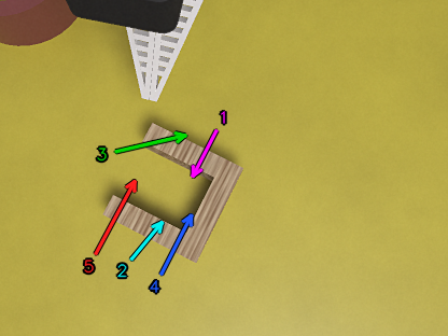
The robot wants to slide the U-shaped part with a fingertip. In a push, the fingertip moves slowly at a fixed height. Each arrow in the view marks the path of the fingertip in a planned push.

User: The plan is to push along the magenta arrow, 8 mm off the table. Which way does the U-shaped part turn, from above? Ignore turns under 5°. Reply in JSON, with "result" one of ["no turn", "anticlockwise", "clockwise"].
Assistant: {"result": "no turn"}
